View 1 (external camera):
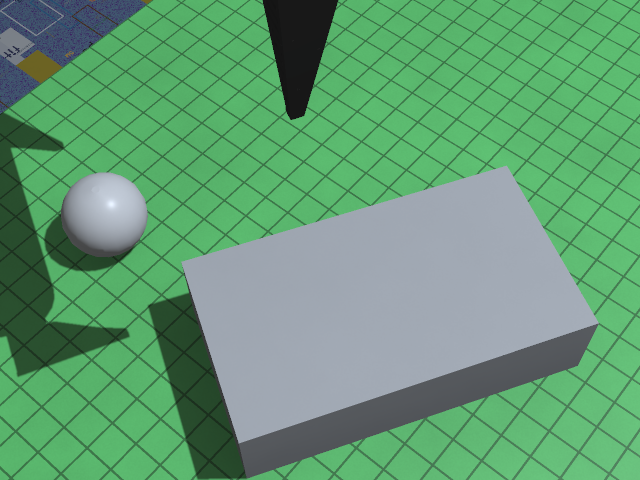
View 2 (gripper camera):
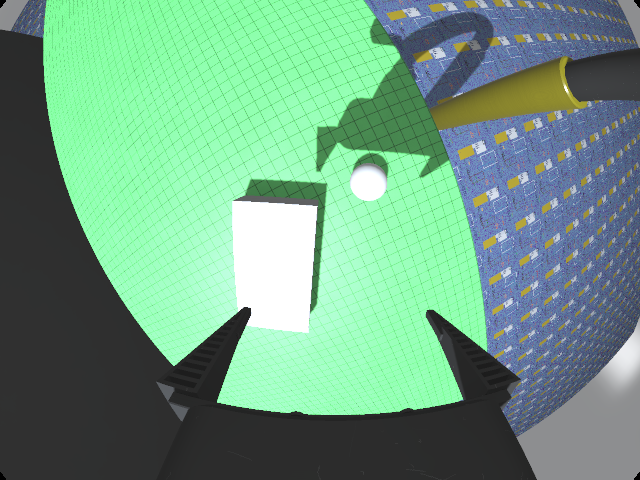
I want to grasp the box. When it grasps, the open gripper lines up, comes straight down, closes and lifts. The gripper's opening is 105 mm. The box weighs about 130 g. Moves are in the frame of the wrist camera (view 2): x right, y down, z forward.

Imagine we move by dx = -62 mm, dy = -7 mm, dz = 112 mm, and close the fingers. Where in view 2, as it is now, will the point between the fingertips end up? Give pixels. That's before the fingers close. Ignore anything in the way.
(271, 274)

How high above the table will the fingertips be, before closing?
47 mm

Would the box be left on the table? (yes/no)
yes
